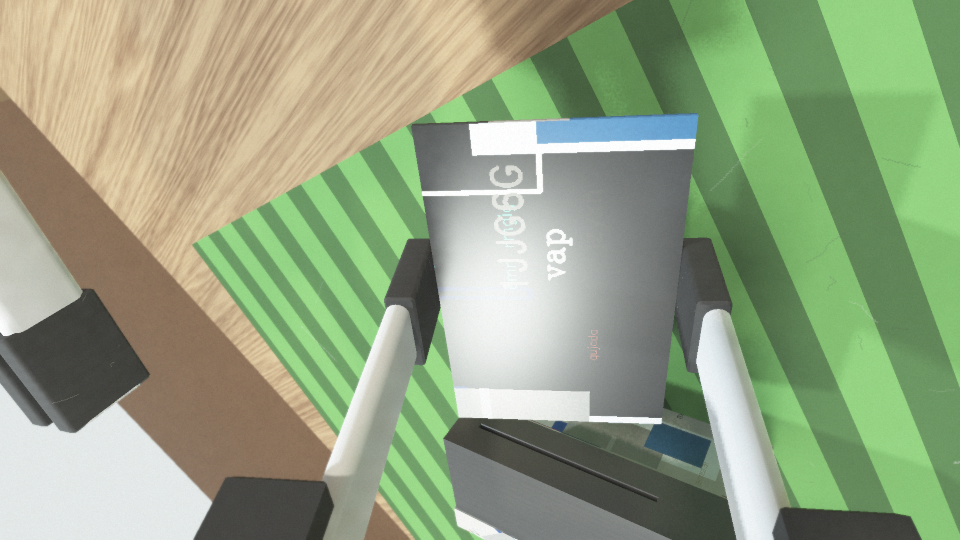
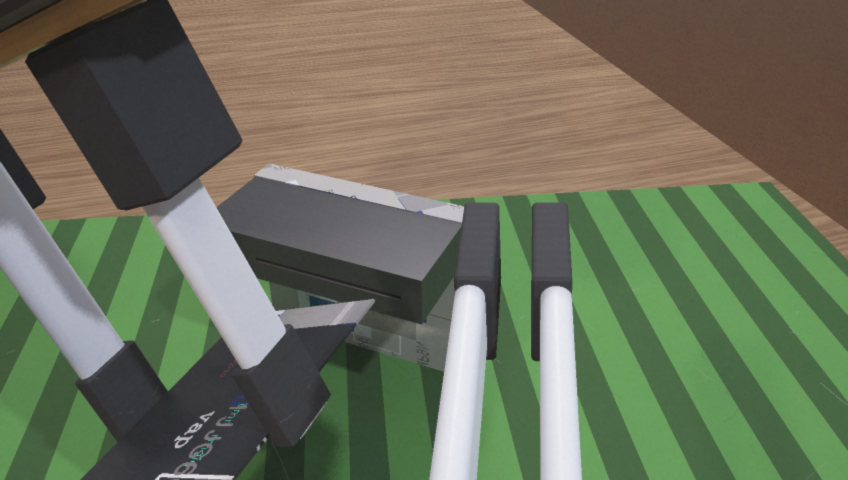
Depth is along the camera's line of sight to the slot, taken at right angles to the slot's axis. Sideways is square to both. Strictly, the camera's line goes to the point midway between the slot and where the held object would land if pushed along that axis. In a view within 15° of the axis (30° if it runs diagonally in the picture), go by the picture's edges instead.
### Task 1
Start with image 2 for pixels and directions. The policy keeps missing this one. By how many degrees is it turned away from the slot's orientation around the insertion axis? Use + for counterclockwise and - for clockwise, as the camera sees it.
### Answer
24°

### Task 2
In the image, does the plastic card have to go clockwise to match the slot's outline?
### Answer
Yes.

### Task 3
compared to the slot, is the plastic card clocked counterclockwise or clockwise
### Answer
counterclockwise

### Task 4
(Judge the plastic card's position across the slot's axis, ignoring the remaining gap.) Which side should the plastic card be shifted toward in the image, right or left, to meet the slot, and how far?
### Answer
Left, 1.8 mm

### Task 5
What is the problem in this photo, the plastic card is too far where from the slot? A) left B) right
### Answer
B

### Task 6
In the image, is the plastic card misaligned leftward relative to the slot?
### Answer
No
